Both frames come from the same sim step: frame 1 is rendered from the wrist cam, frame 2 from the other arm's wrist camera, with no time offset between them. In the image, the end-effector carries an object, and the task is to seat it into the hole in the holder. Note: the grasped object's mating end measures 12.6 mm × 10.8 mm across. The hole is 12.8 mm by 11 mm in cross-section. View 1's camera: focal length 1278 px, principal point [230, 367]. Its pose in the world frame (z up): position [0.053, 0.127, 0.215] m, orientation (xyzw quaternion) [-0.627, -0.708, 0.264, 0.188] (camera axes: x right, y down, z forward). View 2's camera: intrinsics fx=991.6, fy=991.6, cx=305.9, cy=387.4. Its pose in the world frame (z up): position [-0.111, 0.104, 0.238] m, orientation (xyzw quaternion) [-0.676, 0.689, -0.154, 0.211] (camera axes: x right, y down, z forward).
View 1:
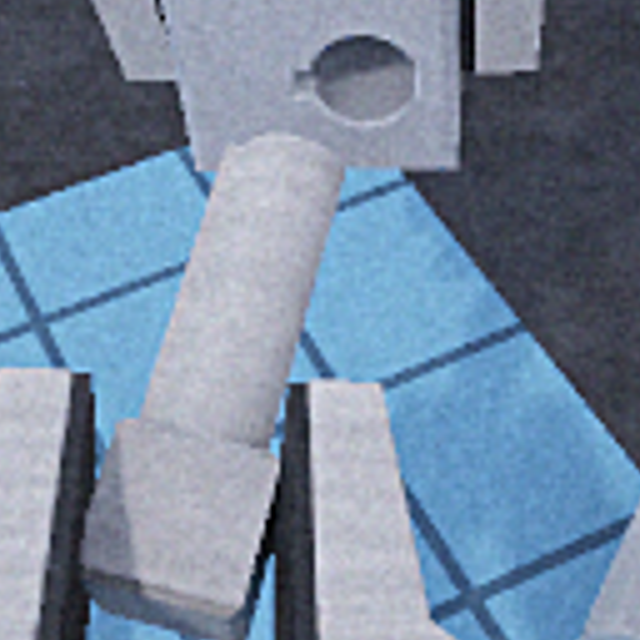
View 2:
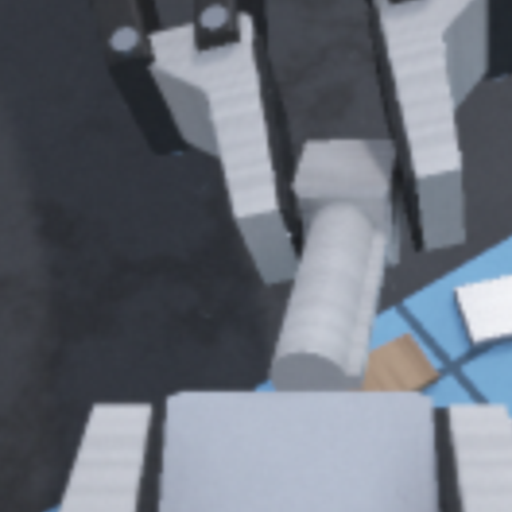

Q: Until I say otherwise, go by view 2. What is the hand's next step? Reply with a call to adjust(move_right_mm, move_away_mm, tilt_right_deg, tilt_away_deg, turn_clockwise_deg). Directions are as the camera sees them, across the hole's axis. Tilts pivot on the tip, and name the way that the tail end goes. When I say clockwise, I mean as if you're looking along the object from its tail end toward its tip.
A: adjust(-6.6, -2.4, -10, -15, -9)
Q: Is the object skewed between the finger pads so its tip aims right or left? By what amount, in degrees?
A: 13.8° left
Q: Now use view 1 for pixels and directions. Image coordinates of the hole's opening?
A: [363, 82]
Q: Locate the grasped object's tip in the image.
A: [294, 164]
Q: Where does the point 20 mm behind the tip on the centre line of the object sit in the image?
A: [243, 336]
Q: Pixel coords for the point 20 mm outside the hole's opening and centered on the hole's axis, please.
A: [346, 213]
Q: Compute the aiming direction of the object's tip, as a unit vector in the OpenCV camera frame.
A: [0.27, -0.89, 0.36]
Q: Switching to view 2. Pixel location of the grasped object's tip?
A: [308, 380]
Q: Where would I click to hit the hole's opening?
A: [257, 439]
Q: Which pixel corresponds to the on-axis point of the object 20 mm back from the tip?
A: [331, 284]
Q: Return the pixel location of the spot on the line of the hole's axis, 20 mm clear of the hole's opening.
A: [261, 306]
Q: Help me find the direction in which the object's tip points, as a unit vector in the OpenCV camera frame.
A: [-0.17, 0.72, -0.67]
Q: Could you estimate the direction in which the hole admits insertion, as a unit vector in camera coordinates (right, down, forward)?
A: [0.00, 0.89, -0.46]
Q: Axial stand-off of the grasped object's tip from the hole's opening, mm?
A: 9.9 mm
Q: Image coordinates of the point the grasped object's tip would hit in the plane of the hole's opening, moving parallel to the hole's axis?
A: [308, 447]
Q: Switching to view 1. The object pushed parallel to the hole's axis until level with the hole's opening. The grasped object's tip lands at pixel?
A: [304, 103]
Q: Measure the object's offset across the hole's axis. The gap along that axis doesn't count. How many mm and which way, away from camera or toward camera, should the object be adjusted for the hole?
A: 3.8 mm toward the camera.
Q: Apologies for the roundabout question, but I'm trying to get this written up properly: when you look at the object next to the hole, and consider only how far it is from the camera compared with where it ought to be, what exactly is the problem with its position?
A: It's too far from the camera
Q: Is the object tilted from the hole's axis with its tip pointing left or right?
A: right
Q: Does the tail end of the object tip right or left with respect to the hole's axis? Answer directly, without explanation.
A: left
